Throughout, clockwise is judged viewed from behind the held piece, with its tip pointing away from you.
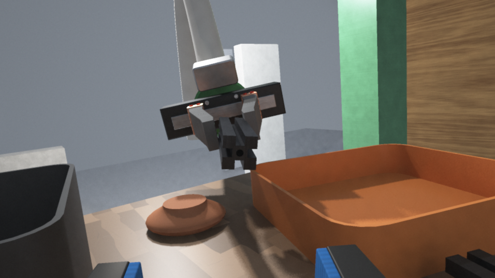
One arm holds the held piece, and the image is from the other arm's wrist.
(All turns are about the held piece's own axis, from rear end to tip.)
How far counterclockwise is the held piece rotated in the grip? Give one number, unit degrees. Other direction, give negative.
+15
